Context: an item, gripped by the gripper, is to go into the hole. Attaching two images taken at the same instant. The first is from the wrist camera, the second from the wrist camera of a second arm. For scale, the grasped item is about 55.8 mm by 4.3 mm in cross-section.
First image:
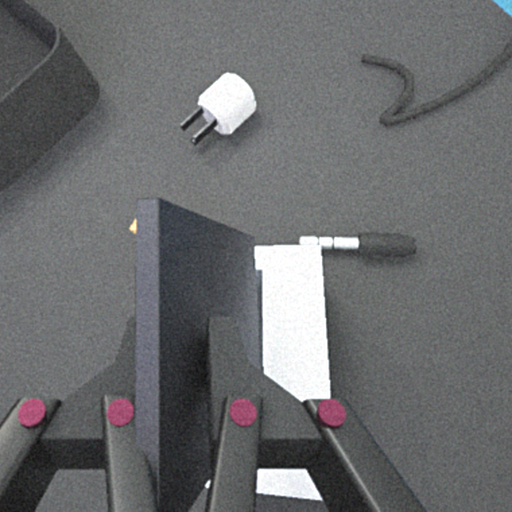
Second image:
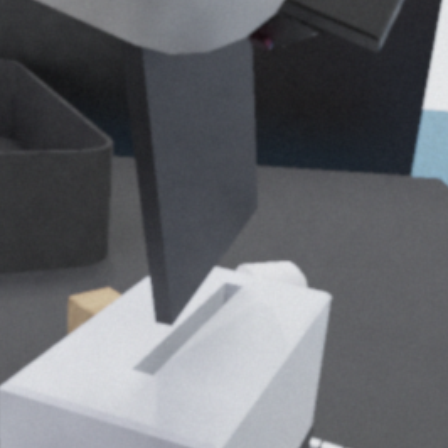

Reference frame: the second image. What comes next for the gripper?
Tilt the item's rear end 8° to the right and 11° further from the camera, pivoting on its tip. Move the item 3.0 mm to the left and 7.4 mm nearer to the camera. Then guide it straight in.
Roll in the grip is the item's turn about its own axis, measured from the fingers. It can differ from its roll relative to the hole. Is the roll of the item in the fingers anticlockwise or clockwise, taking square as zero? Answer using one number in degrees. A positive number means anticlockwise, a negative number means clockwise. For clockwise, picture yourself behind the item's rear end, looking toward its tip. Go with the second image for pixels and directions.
+1
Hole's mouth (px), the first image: (256, 344)
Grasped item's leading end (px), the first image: (251, 316)
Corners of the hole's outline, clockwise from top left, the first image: (248, 269), (262, 269), (264, 430), (249, 428)
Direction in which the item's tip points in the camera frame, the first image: [0.33, 0.17, 0.93]
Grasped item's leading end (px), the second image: (211, 260)
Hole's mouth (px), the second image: (193, 322)
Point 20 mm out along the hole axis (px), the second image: (200, 246)
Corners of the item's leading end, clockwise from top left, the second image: (243, 206), (258, 208), (172, 327), (155, 323)
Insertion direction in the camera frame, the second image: [-0.09, 0.92, 0.37]
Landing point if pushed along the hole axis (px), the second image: (207, 311)
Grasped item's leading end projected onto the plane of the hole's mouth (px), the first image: (256, 321)
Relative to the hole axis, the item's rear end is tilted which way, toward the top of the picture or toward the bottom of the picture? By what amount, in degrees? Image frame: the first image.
Down, 13°
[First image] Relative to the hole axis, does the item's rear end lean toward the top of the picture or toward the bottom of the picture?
Down
